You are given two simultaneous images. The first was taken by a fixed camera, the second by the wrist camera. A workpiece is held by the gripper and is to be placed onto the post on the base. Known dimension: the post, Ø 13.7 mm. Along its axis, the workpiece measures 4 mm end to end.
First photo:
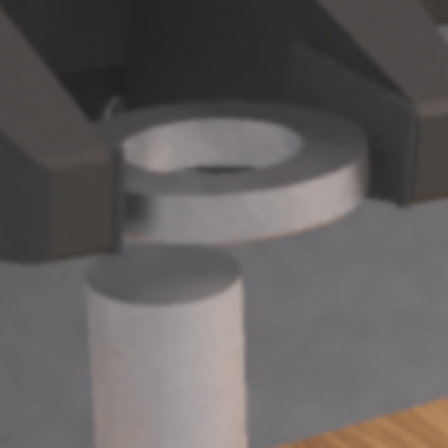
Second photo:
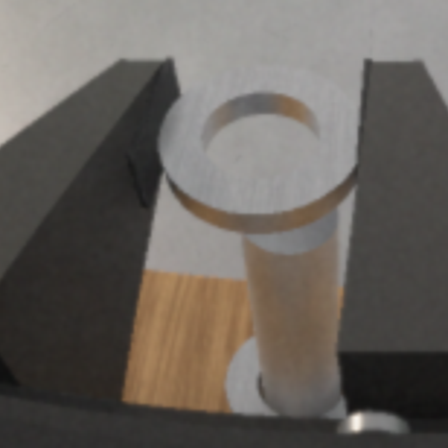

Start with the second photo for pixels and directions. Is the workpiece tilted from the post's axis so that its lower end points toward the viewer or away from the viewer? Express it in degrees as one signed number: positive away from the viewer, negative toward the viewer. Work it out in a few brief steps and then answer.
If it were straight, the workpiece would be seen about 46° from end-on
It's seen about 43° from end-on
Its back end leans 46 - 43 = 3° toward the viewer, so its lower end points away from the viewer
=> 3
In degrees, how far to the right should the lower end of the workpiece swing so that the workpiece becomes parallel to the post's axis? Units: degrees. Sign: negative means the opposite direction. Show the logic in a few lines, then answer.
Lower end at (263, 155)
10 mm back along its center line: (256, 100)
If it were straight, that would be at (259, 96)
The difference has a component of 2.8 px to the left
At about 8.0 px/mm, that's 2.8 / 8.0 = 0.4 mm
Its back end leans asin(0.4 / 10) = 2° that way, so its lower end points to the right
=> -2
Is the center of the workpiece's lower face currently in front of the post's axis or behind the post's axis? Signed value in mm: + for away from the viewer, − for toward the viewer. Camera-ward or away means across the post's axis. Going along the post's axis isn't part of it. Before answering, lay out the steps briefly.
The second photo: lower end at (263, 155), post at (288, 215)
The first photo: lower end at (213, 193), post at (163, 272)
Let g be the gap along the axis, d the offset away from the second photo's camera, and s the offset to the right in the second photo
s ≈ -2.9 mm
In the second photo it looks 8.1 mm out along the axis: 0.67 g + 0.74 d + 0.01 s = 8.1
In the first photo it looks 6.7 mm out along the axis: 0.91 g - 0.33 d - 0.24 s = 6.7
Solving: g = 8.0 mm, d = 3.8 mm
=> 3.8
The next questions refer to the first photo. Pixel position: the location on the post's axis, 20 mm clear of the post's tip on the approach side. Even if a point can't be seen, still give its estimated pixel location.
(153, 55)
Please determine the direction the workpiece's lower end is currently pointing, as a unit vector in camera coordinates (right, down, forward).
[0.03, 0.91, 0.41]
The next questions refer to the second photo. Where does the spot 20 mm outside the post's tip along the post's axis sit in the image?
(283, 102)
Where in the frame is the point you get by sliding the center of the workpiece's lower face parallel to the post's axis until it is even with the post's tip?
(266, 196)
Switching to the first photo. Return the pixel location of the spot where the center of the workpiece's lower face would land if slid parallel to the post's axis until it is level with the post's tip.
(216, 277)
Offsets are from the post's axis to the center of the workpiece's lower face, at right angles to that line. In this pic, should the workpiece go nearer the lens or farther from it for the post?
Farther
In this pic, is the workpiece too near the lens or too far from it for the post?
Too near
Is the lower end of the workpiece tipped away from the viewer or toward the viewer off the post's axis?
toward
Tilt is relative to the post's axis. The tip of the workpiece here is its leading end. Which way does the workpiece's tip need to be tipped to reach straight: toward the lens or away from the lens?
Away from the lens, by 4°.
